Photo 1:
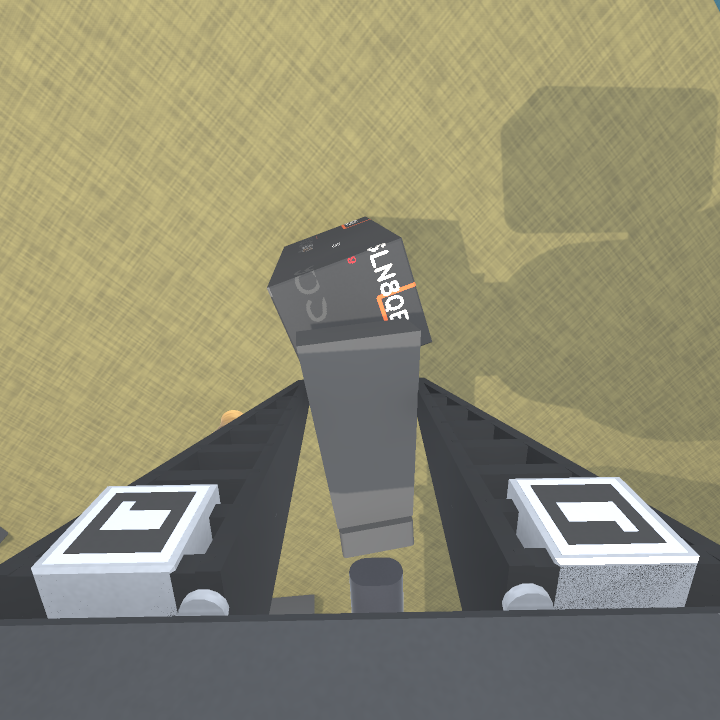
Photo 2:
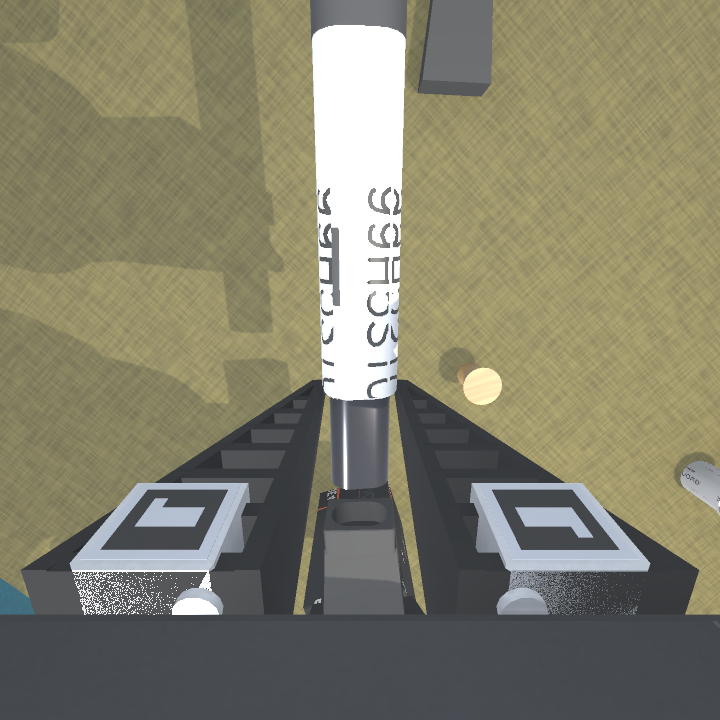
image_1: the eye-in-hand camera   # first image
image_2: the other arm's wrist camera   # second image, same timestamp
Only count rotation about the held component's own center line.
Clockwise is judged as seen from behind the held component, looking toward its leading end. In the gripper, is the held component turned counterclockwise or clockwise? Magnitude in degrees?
counterclockwise, 9 deg

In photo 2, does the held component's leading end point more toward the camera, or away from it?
toward

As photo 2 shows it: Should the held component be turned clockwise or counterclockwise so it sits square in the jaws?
counterclockwise

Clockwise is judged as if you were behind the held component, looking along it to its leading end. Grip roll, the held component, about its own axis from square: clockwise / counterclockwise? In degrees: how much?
counterclockwise, 9 deg

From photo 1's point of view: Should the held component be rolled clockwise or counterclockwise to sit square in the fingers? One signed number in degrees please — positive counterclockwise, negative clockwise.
-9
